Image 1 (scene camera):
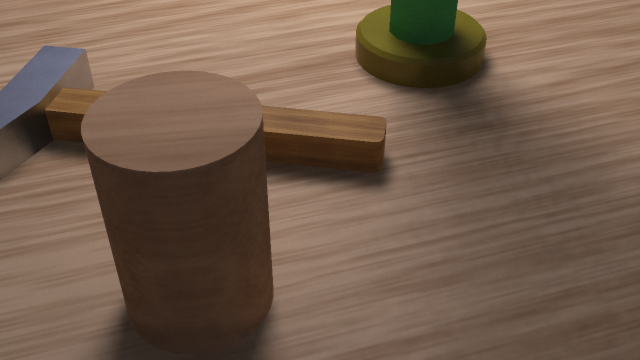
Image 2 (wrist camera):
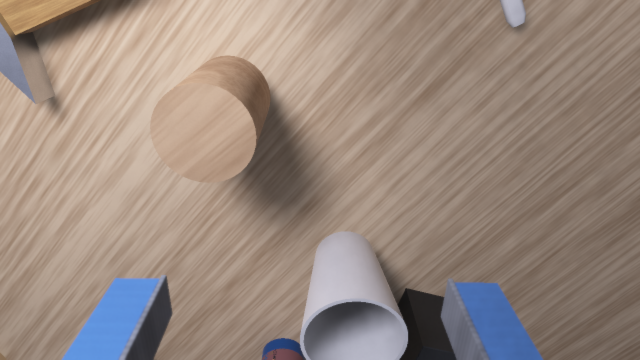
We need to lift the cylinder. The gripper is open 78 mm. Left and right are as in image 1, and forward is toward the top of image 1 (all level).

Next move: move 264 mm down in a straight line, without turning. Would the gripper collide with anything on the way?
Yes.
